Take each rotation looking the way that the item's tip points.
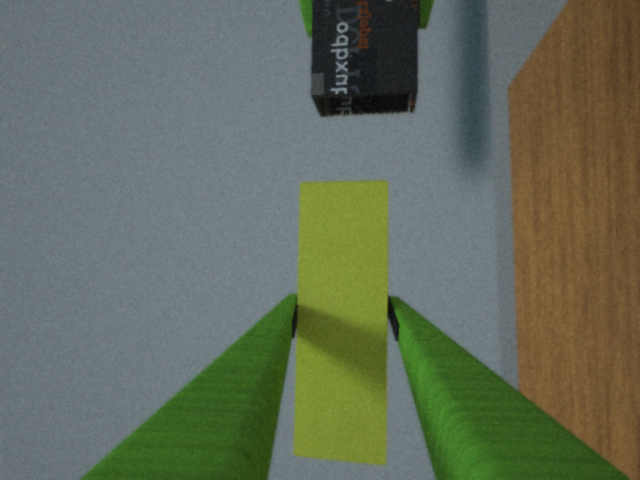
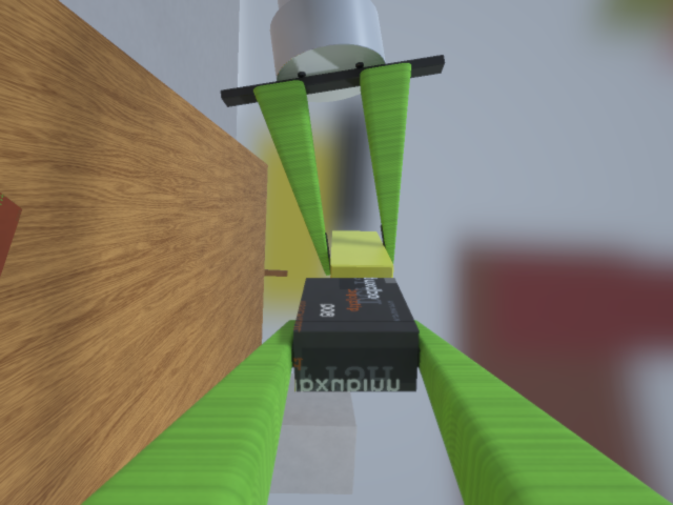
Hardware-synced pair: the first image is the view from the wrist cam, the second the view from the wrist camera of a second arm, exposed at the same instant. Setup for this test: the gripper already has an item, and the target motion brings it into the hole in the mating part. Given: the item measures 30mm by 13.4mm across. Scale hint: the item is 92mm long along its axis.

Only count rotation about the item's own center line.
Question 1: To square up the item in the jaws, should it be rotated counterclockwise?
No
